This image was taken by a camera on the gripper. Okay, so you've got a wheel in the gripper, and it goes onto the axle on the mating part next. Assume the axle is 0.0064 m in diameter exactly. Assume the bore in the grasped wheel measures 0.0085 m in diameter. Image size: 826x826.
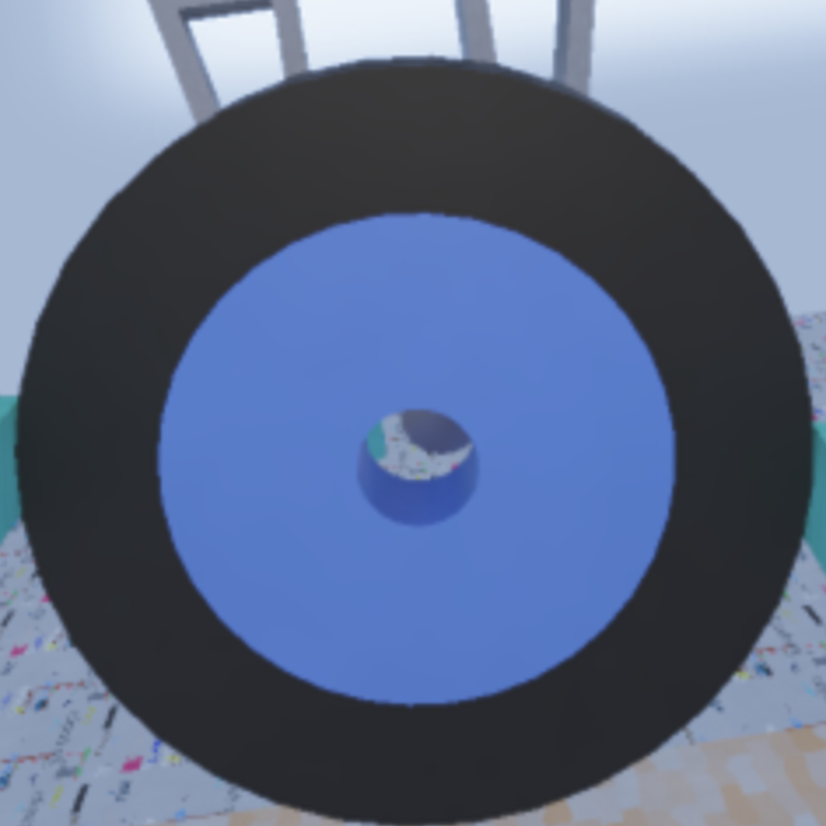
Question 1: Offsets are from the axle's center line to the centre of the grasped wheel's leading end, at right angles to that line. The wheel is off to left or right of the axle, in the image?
Left
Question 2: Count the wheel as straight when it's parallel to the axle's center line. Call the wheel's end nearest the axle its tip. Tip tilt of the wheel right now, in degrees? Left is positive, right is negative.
-3°
